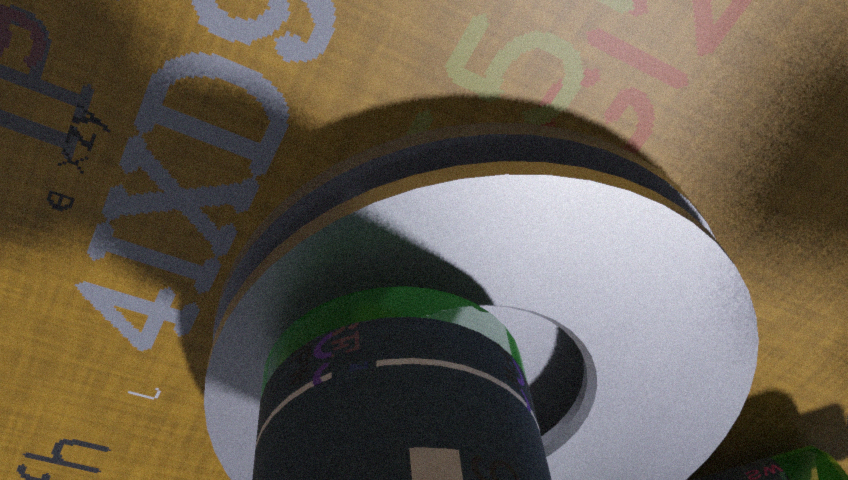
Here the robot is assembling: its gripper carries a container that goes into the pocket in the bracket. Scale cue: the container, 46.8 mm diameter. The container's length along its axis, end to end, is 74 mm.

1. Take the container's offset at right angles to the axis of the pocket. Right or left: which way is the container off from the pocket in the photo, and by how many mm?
Left, 13.8 mm

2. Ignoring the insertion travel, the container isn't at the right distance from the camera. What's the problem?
It's too close to the camera.

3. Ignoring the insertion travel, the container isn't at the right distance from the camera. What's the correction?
Move it farther from the camera.
